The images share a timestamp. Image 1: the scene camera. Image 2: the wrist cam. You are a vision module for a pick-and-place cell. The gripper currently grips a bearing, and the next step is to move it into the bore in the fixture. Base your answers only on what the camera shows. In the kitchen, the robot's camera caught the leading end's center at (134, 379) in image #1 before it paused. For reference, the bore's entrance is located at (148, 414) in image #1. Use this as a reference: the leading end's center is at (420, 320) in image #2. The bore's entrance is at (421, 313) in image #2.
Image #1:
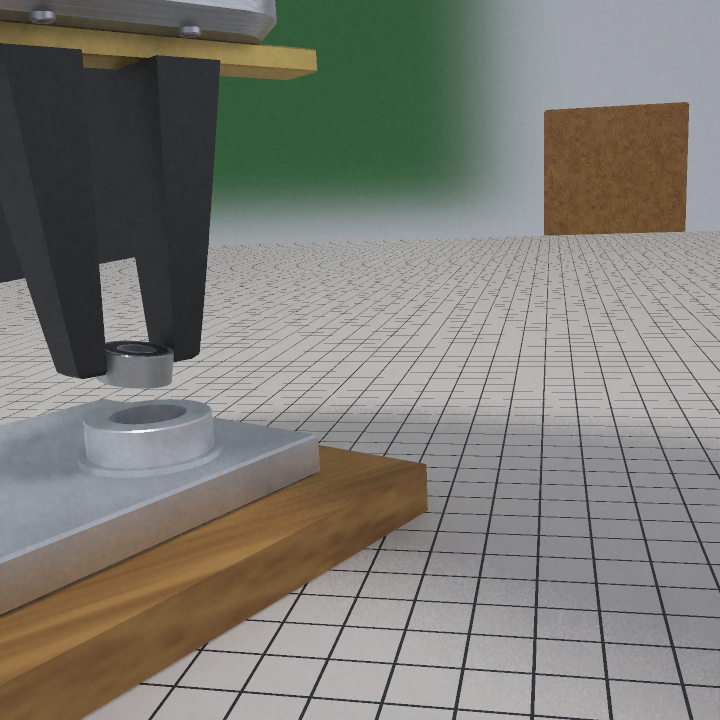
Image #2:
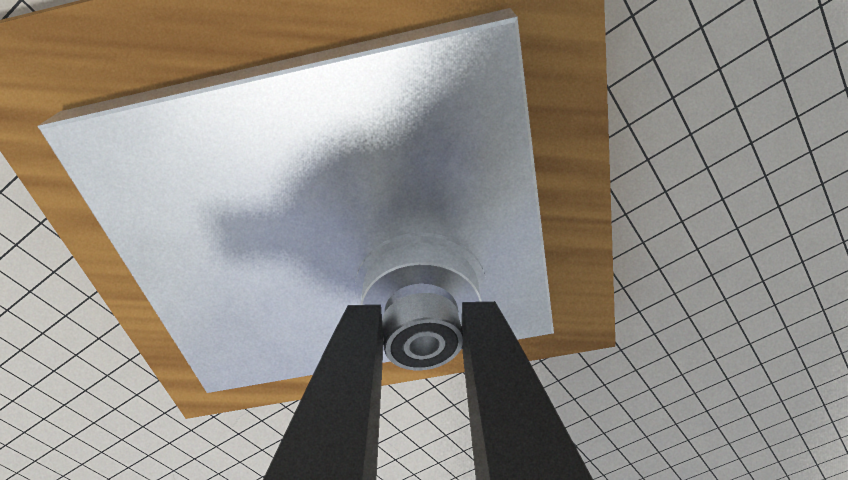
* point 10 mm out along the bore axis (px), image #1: (144, 372)
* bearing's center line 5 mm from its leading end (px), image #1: (135, 358)
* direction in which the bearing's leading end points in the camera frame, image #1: [-0.12, 0.97, 0.21]
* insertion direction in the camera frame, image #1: [0.04, 0.98, 0.20]
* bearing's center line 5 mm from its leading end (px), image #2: (423, 337)
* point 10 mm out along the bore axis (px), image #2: (422, 341)
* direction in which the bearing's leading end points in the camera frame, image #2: [-0.14, -0.63, 0.76]
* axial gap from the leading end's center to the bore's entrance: 7.9 mm
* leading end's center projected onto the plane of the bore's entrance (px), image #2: (419, 298)
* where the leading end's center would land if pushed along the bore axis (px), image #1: (137, 411)

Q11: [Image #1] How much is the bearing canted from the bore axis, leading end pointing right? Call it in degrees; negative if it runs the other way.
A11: -9

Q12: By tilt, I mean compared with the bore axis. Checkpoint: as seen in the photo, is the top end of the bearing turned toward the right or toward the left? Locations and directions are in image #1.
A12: right

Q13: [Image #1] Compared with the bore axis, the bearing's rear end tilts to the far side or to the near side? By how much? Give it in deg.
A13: 3° to the near side

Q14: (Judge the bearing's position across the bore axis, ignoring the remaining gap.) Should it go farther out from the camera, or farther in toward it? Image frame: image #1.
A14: Farther in toward the camera, 3.9 mm.

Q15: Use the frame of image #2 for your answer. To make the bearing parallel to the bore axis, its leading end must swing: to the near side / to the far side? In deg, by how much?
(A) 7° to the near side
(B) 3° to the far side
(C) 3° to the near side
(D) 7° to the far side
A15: D

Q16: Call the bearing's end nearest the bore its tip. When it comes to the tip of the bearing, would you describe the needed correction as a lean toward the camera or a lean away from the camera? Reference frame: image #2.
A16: Away
